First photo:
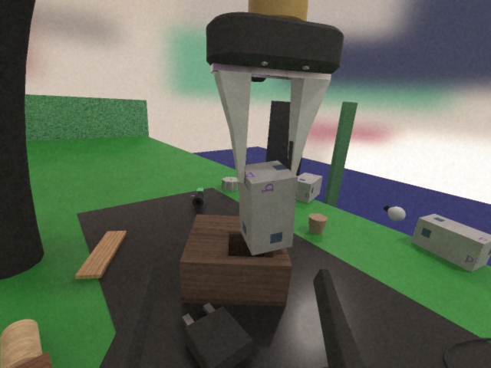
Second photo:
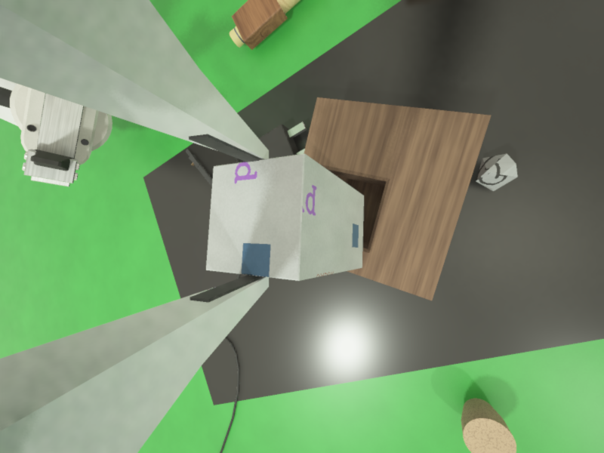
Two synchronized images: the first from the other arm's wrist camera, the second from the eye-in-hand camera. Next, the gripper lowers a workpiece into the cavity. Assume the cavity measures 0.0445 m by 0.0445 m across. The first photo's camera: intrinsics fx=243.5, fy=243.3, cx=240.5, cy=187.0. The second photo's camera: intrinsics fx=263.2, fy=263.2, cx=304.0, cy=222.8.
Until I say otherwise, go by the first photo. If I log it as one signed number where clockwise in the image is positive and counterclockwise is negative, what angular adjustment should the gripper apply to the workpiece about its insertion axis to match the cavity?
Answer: 15.2°

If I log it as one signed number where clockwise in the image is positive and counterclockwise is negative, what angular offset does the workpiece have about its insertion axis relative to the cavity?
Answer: -15.2°

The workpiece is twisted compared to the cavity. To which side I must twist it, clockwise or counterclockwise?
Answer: Clockwise

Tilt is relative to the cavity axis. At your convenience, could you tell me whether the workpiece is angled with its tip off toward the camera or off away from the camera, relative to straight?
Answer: Away

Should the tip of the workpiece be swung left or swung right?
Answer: It should be swung left.

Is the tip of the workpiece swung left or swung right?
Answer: It's swung right.

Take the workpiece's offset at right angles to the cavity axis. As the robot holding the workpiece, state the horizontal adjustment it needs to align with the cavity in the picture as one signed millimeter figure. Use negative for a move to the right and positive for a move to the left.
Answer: +16.6 mm

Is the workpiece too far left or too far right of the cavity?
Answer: right
